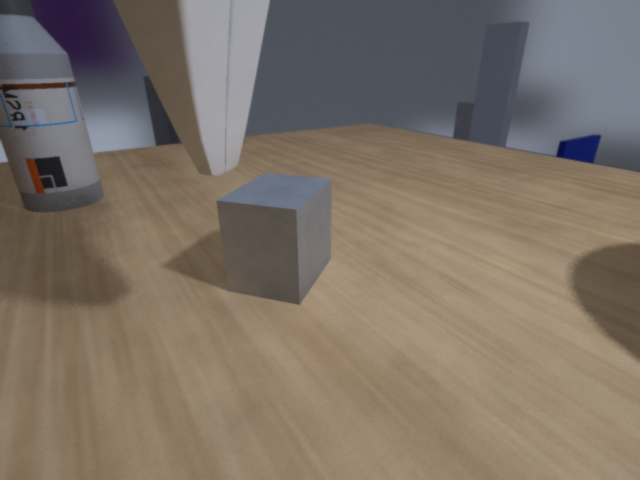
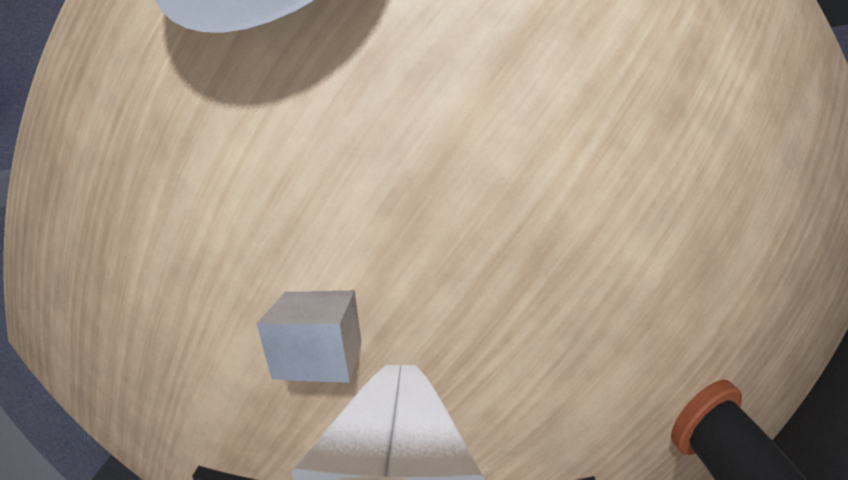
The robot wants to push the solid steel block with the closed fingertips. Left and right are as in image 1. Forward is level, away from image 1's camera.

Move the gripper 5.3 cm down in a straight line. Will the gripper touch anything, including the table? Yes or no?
No
